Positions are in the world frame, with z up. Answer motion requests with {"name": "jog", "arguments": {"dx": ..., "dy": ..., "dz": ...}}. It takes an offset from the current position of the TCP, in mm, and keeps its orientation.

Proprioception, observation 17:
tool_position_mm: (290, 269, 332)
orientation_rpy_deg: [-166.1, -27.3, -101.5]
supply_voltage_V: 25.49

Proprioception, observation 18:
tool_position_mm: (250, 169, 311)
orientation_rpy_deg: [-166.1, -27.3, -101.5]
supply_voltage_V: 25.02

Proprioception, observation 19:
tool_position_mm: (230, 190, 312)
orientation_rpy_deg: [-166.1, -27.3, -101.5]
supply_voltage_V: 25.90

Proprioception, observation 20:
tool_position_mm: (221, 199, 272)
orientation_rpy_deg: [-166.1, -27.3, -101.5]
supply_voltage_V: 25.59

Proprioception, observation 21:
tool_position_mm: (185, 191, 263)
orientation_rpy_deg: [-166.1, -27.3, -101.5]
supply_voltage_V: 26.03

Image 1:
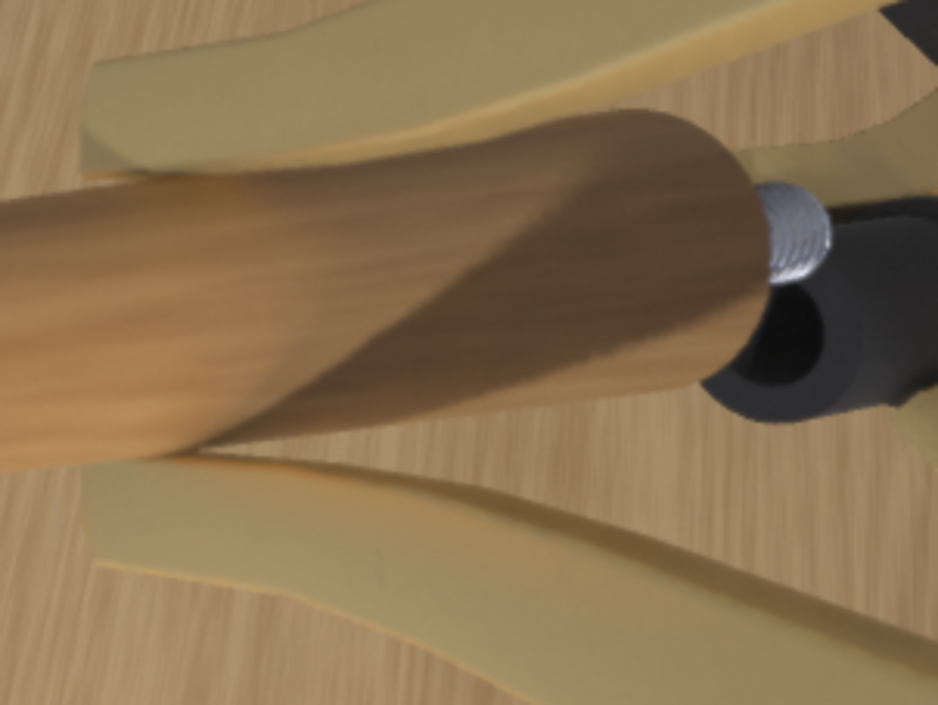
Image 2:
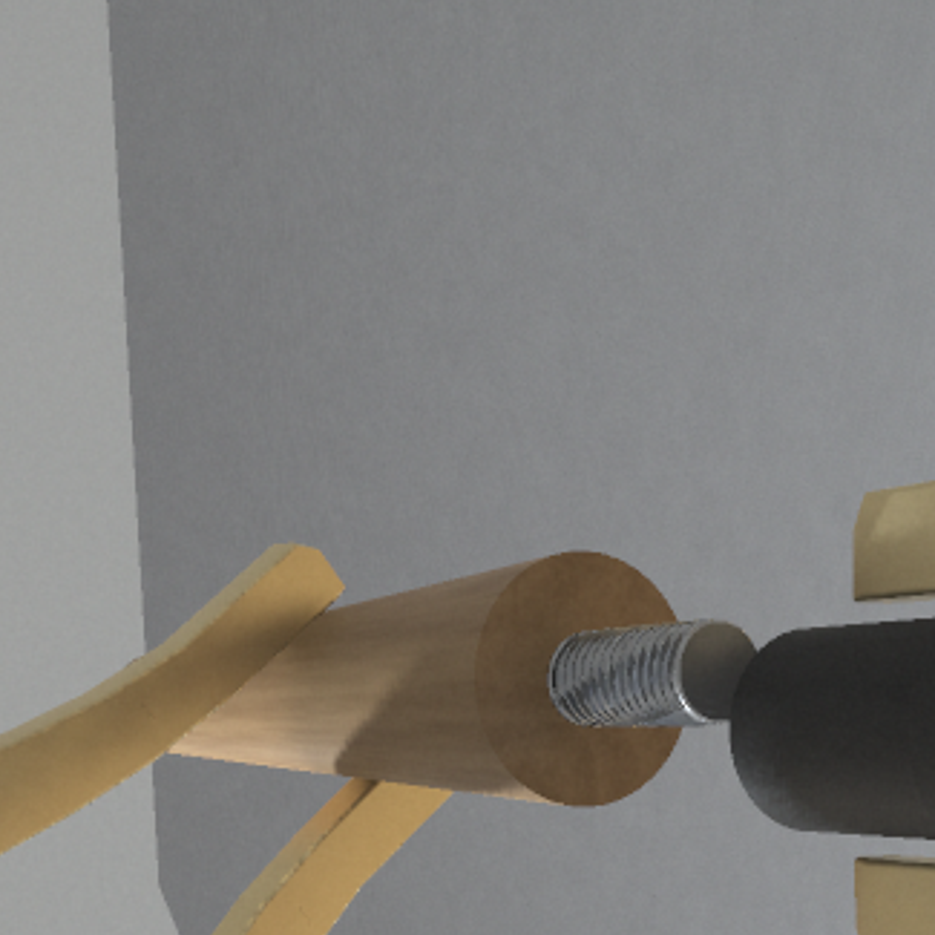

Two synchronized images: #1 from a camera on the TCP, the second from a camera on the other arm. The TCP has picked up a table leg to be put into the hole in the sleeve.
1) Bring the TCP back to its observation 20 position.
{"name": "jog", "arguments": {"dx": 36, "dy": 8, "dz": 9}}
